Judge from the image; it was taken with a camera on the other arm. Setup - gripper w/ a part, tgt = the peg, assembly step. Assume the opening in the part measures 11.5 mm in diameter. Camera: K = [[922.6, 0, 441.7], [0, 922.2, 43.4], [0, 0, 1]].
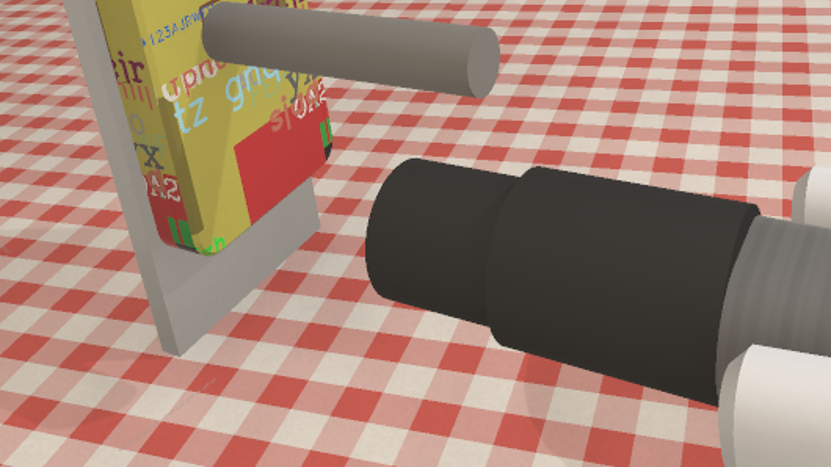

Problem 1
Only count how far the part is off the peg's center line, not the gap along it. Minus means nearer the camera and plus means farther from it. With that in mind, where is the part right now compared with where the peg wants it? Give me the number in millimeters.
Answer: -15.8 mm
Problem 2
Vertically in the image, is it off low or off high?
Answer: Low
